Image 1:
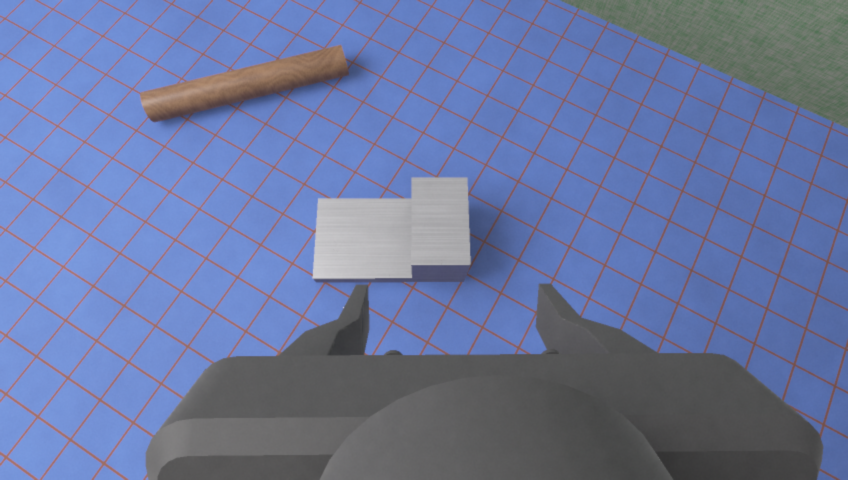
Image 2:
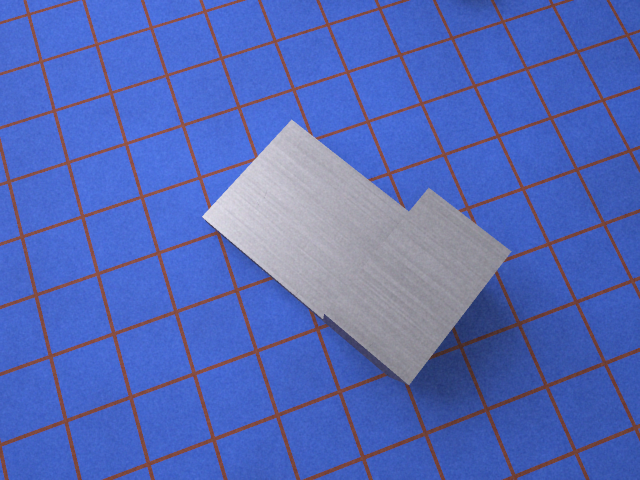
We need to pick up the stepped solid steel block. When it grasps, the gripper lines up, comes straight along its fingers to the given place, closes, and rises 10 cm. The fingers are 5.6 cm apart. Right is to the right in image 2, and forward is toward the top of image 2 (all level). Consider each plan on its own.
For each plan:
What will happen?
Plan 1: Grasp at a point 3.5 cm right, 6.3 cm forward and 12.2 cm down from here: A finger hits the stepped solid steel block on the way in.
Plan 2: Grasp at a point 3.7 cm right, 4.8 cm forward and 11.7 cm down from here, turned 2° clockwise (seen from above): It's held firmly, and lifts cleanly.
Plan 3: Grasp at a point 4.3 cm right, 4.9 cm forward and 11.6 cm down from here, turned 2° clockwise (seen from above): It's held firmly, and lifts cleanly.
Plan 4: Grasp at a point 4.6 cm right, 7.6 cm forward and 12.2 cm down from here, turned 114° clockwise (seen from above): It slips out as the fingers close.
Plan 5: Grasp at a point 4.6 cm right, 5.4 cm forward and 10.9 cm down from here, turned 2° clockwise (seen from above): It's held firmly, and lifts cleanly.
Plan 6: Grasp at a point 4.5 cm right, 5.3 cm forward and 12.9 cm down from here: It's held firmly, and lifts cleanly.
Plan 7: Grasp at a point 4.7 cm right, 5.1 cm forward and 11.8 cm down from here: It's held firmly, and lifts cleanly.
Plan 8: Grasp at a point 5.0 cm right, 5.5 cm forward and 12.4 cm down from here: It's held firmly, and lifts cleanly.
